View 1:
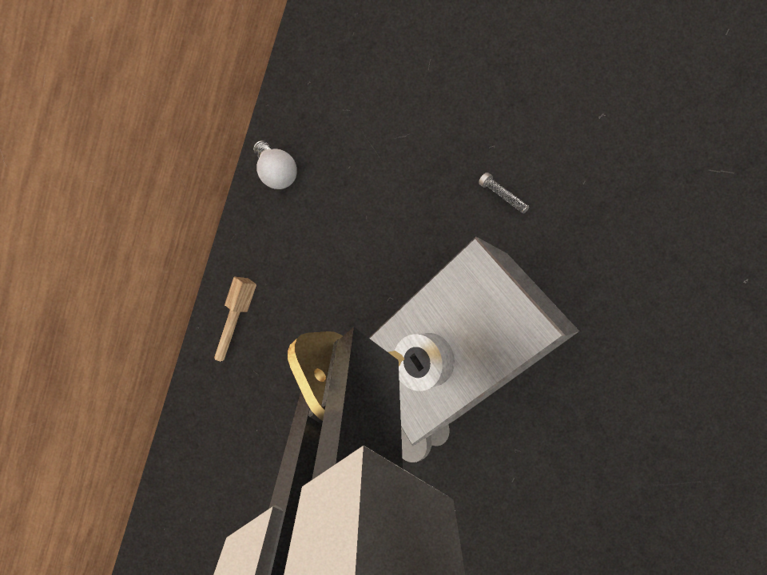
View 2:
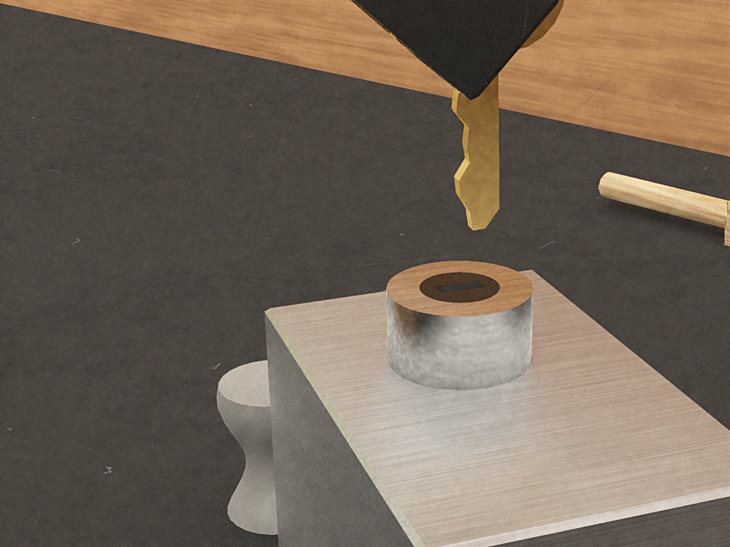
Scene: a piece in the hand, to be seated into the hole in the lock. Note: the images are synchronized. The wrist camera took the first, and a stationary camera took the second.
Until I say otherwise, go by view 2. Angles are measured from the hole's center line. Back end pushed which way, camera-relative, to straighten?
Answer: Away from the camera.
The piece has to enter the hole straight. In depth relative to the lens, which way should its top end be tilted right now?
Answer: Away from the lens
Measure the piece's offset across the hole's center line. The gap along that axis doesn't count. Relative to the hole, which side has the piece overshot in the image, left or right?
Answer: Right
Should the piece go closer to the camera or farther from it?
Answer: Closer
